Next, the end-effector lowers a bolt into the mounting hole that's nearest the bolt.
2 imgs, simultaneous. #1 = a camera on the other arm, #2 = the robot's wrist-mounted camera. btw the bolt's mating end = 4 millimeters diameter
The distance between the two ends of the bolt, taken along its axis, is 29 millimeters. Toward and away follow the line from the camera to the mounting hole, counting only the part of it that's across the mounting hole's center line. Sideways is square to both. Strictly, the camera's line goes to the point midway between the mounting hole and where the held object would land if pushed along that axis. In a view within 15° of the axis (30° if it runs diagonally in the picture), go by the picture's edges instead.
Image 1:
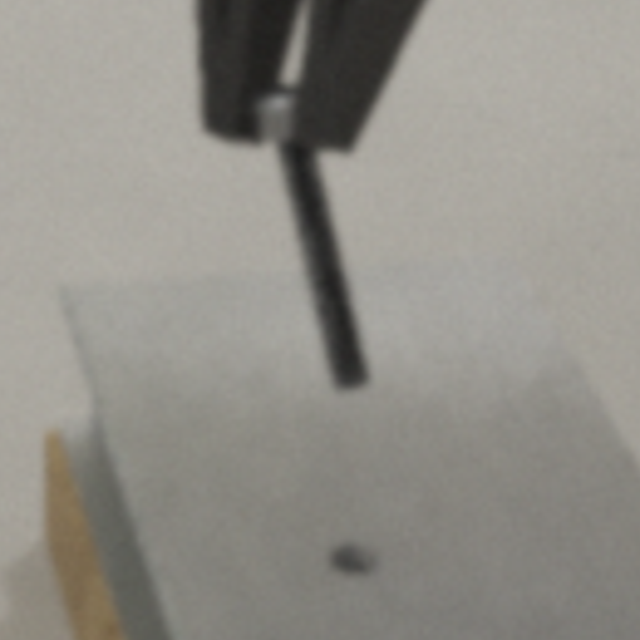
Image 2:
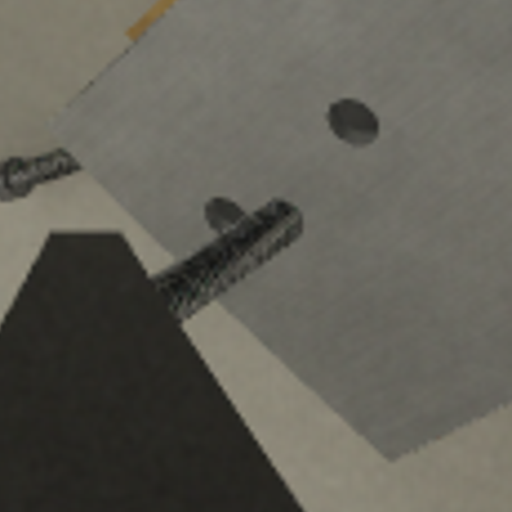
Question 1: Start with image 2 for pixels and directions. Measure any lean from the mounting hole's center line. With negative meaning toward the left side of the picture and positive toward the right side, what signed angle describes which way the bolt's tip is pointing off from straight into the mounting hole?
+9.5°
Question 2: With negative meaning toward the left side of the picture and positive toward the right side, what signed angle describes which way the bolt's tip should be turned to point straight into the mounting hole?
-9.5°
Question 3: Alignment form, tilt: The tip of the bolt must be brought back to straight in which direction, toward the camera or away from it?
The tip must be brought back 16.2° toward the camera.
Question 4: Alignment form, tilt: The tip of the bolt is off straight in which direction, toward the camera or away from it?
The tip is off straight by 16.2° away from the camera.
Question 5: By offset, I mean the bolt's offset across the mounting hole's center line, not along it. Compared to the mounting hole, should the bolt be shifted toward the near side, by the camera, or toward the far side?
Toward the far side, 3.2 mm.
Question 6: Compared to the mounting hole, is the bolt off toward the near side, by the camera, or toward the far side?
Toward the near side, 3.2 mm.
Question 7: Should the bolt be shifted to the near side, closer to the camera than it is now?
No
